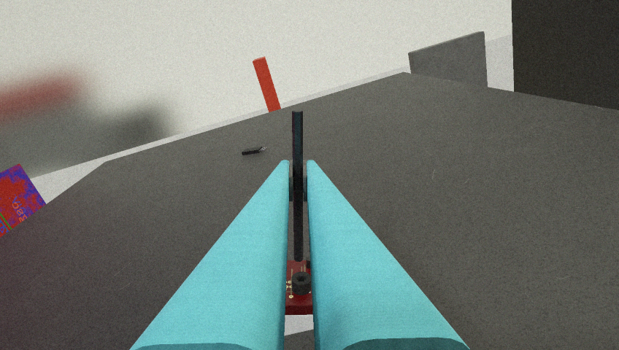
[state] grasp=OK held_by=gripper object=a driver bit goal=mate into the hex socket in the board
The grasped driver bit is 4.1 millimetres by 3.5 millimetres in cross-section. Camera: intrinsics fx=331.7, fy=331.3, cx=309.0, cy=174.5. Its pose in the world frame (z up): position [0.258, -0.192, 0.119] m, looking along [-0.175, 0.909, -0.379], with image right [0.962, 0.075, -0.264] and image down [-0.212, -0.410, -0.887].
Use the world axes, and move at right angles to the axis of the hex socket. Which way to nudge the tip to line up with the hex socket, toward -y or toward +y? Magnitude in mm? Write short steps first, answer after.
Move to the right ≈ 1.2 mm, along [0.96, 0.11, -0.27]
Move away from the viewer ≈ -0.3 mm, along [-0.11, 0.99, 0.00]
y: 1.2 × 0.11 + -0.3 × 0.99 = -0.2 mm
Final answer: -y, 0.2 mm
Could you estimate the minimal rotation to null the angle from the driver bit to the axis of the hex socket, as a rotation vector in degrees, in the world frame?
[0, 0, 0]
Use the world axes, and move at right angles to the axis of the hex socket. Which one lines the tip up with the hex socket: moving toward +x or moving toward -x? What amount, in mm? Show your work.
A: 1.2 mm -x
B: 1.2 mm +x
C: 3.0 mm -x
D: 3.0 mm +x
Move to the right ≈ 1.2 mm, along [0.96, 0.11, -0.27]
Move away from the viewer ≈ -0.3 mm, along [-0.11, 0.99, 0.00]
x: 1.2 × 0.96 + -0.3 × -0.11 = 1.2 mm
Final answer: B
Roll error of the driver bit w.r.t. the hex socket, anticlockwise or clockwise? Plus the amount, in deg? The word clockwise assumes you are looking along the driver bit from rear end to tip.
Hard to tell from this view: probably between 15 degrees clockwise and 25 degrees anticlockwise. A closer look or another angle would help.
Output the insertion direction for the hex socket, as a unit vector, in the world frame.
[-0.27, -0.03, -0.96]
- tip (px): (298, 259)
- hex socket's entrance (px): (301, 278)
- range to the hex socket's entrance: 15.9 cm
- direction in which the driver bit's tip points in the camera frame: [-0.01, 0.92, 0.39]
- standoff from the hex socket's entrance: 10.0 mm
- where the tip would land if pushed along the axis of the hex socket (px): (298, 277)
